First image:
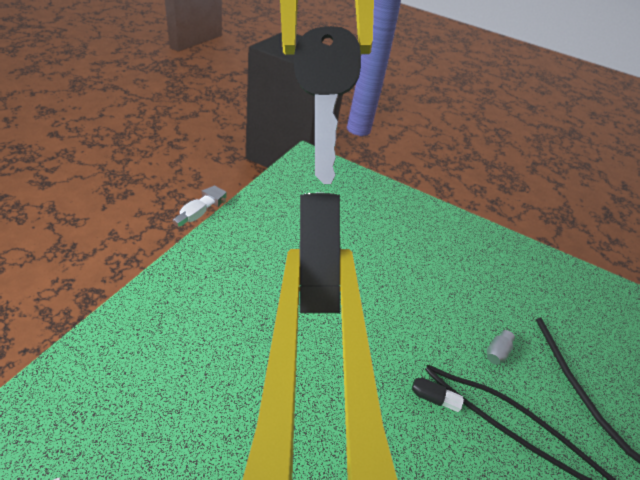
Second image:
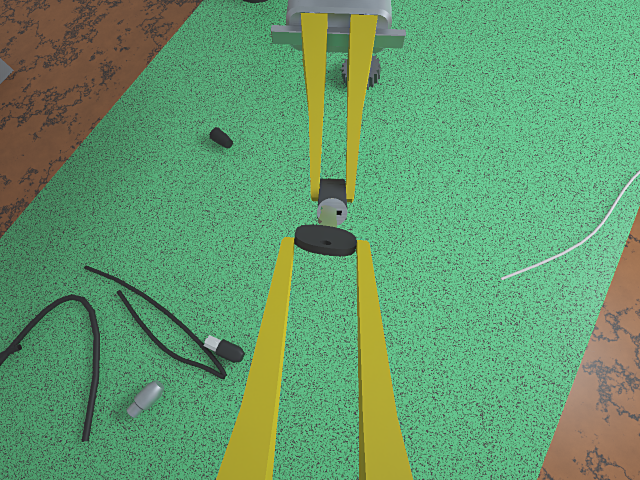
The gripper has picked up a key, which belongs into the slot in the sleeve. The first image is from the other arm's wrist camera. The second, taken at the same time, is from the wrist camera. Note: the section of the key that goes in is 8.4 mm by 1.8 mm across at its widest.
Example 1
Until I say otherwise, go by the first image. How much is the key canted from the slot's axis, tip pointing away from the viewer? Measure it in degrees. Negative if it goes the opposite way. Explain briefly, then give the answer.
Tip at x=327, y=184
50 mm back along its center line: x=327, y=37
If it were straight, that would be at x=327, y=44
The difference has a component of 7.3 px toward the viewer
At about 1.57 px/mm, that's 7.3 / 1.57 = 4.6 mm
Its rear end leans asin(4.6 / 50) = 5° that way, so its tip points away from the viewer
Answer: +5
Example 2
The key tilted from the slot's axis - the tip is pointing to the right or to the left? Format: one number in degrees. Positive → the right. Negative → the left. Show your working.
Tip at x=327, y=184
50 mm back along its center line: x=327, y=37
If it were straight, that would be at x=327, y=44
The difference has a component of 0.1 px to the right
At about 2.88 px/mm, that's 0.1 / 2.88 = 0.0 mm
Its rear end leans asin(0.0 / 50) = 0° that way
Answer: 0
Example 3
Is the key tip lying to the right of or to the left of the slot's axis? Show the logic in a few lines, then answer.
Tip at x=327, y=184, slot at x=319, y=196
Gap along the axis ≈ 3.6 mm
Pushed straight in, it lands at x=327, y=194
Its miss has a component of 7.4 px to the right
Scale that way ≈ 2.85 px/mm
Offset = 7.4 / 2.85 = 2.6 mm
Answer: Right
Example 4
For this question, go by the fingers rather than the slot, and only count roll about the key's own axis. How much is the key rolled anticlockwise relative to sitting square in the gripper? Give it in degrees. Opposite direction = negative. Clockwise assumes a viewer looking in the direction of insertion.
-7
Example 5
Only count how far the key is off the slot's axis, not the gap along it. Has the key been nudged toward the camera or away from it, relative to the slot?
Toward it
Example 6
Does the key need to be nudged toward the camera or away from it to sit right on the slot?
Away from it
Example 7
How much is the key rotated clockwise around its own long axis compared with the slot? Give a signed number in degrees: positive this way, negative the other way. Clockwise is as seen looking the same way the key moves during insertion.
+7
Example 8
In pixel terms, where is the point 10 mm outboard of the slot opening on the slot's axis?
x=319, y=168
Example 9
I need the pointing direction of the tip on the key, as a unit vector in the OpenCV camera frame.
[0.00, 1.00, 0.04]
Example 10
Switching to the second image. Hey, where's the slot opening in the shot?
x=332, y=212
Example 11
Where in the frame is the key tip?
x=326, y=207
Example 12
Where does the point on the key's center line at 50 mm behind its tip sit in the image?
x=325, y=248
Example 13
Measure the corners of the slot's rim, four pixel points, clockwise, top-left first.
x=322, y=209, x=341, y=210, x=341, y=215, x=322, y=214
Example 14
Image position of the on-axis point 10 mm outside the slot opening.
x=332, y=221
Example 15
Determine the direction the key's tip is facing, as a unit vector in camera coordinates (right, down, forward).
[0.03, -0.36, 0.93]
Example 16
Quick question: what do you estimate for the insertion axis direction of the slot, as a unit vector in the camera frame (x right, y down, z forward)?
[0.03, -0.44, 0.90]
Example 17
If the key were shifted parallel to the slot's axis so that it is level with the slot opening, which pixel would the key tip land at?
x=327, y=204
